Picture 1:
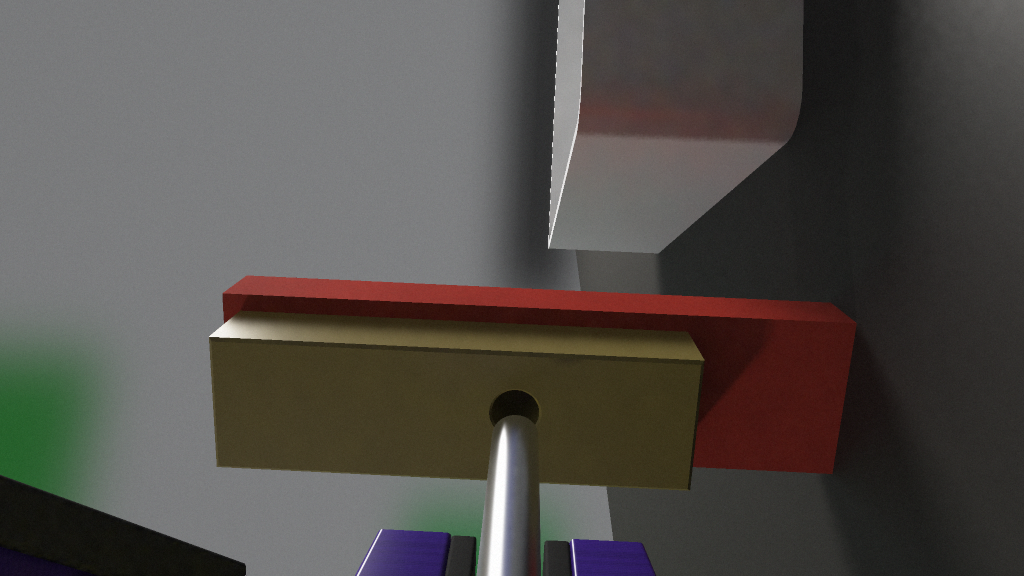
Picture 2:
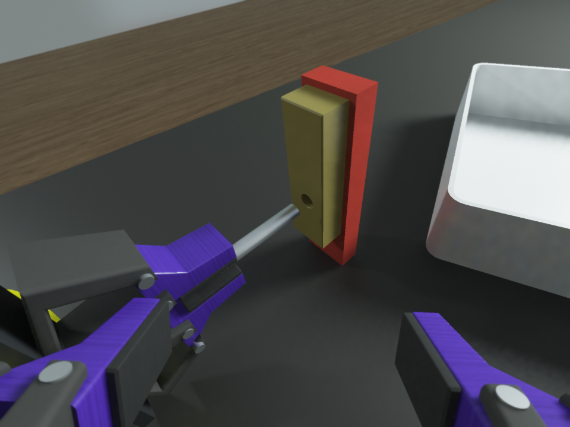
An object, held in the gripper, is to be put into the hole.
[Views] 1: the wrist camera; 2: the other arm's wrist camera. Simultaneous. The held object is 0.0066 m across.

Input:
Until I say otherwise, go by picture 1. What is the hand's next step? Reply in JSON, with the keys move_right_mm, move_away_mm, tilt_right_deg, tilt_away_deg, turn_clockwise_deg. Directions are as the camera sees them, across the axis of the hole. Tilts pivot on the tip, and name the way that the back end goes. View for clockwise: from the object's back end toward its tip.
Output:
{"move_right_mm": -0.2, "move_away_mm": -0.2, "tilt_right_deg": 0, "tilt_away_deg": 0, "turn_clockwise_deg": 0}
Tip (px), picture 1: (515, 436)
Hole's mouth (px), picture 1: (515, 413)
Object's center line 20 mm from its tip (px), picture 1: (511, 511)
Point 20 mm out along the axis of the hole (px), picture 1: (512, 478)
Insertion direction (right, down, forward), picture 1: [0.03, -0.26, 0.96]
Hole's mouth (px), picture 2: (306, 201)
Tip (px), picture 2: (294, 210)
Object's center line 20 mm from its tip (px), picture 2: (260, 234)
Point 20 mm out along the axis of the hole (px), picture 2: (274, 224)
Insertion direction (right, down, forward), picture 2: [0.74, -0.53, 0.41]
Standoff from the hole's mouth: 8 mm
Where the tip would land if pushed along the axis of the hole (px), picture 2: (306, 201)
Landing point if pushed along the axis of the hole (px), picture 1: (516, 414)

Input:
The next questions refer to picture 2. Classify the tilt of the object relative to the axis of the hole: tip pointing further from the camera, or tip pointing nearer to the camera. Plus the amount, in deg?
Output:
0 degrees
